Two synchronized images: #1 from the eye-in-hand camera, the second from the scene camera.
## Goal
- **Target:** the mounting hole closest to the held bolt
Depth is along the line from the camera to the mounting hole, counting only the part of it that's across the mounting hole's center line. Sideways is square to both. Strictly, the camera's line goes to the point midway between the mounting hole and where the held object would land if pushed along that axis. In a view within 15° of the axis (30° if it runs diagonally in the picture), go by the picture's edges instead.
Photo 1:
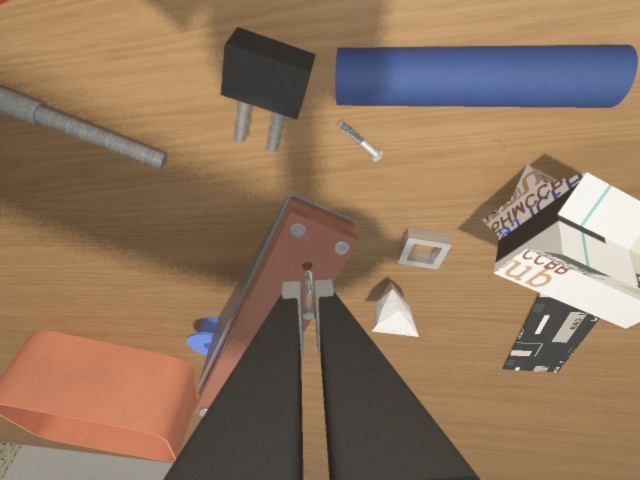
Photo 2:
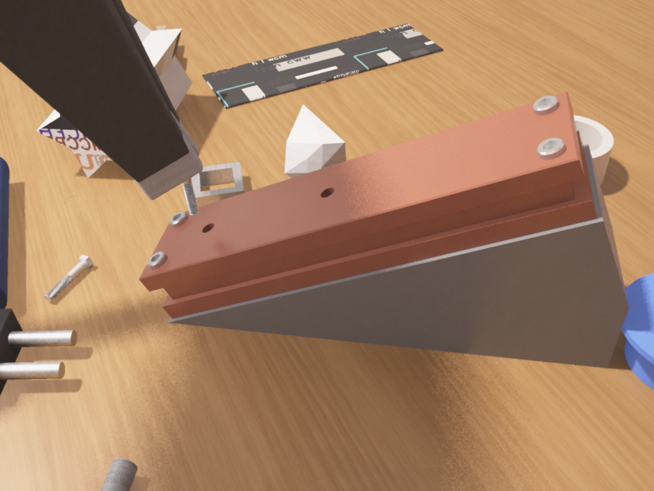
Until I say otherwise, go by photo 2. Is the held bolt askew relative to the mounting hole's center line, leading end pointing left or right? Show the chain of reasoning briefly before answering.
Leading end at (194, 212)
10 mm back along its center line: (187, 183)
If it were straight, that would be at (175, 187)
The difference has a component of 11.8 px right
At about 3.43 px/mm, that's 11.8 / 3.43 = 3.4 mm
Its tail end leans asin(3.4 / 10) = 20° that way, so its leading end points left
Answer: left
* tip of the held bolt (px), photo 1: (308, 272)
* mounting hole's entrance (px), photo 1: (307, 266)
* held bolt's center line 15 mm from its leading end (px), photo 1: (308, 305)
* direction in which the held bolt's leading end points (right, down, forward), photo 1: [-0.02, -0.75, 0.67]
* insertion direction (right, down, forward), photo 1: [-0.06, -0.46, 0.89]
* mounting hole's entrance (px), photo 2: (208, 228)
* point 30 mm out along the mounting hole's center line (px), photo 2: (151, 150)
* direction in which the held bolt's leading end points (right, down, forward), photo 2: [0.09, 0.83, 0.56]
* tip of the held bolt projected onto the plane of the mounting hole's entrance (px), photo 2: (205, 228)
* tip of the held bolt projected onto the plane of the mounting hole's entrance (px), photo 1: (308, 264)
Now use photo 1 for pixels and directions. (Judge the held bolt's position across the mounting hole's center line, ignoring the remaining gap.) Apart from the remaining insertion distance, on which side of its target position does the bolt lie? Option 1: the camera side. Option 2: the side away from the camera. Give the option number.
1
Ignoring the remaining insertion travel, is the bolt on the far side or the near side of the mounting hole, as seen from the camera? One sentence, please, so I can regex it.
It is on the near side.
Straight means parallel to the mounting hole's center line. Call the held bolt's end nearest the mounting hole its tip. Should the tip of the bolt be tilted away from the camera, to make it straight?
Yes
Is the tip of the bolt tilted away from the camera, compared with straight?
No
